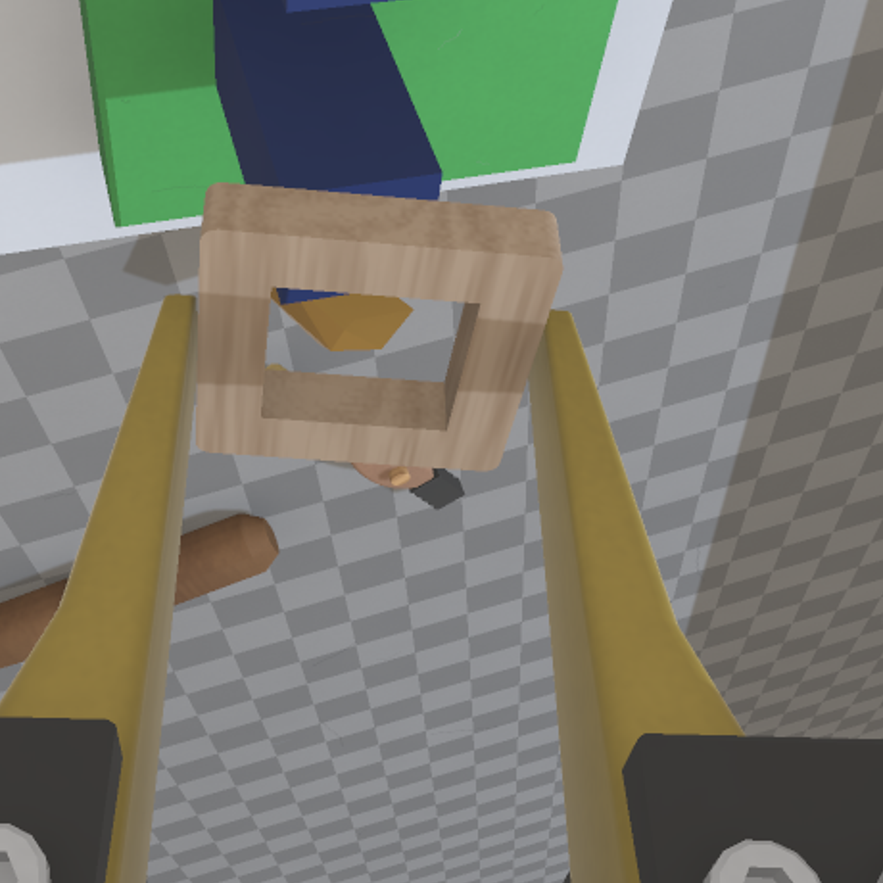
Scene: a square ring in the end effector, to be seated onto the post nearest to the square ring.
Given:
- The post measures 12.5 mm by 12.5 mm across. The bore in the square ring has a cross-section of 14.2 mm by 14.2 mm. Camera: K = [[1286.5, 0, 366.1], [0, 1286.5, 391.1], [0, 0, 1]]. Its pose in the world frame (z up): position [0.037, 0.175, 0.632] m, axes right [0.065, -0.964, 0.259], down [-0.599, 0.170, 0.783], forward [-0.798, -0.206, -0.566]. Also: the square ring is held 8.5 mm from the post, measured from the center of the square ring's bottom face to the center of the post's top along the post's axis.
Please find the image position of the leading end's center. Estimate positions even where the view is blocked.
[364, 314]
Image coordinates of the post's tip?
[358, 241]
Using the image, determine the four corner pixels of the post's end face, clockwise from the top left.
[283, 195], [442, 172], [426, 281], [280, 305]
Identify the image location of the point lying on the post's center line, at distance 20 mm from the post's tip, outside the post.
[431, 445]
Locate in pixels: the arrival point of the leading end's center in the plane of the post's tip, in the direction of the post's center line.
[336, 232]
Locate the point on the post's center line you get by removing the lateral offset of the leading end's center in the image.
[387, 322]
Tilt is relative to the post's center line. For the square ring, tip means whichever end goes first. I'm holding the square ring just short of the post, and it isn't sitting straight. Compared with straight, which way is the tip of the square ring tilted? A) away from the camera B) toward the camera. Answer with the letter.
A
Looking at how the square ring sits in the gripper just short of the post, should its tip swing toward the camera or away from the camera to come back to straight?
Its tip should swing 7° toward the camera.
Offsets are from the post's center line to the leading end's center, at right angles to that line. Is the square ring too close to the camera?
Yes.
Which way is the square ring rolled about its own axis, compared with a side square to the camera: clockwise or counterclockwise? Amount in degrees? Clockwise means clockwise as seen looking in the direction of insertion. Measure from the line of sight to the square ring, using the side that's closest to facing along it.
clockwise, 6°
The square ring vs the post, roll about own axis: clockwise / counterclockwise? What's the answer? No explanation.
clockwise
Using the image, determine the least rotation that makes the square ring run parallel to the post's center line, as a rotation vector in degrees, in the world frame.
[15, -3, 0]
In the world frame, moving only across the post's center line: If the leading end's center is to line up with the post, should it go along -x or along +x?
-x
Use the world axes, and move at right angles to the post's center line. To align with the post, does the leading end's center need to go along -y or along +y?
-y
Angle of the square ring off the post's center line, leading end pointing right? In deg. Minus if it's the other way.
14
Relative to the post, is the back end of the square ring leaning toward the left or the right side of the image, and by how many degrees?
Toward the left side, 14 degrees
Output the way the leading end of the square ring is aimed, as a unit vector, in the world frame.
[-0.05, -0.26, -0.96]
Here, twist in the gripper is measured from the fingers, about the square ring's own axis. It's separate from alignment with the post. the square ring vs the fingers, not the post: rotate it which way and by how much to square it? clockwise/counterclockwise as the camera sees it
counterclockwise, 3°
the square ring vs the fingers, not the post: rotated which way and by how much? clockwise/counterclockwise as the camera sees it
clockwise, 3°
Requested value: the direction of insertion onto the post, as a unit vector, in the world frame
[0.00, 0.00, -1.00]
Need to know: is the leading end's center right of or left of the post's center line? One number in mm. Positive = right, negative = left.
-1
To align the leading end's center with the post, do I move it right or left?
right
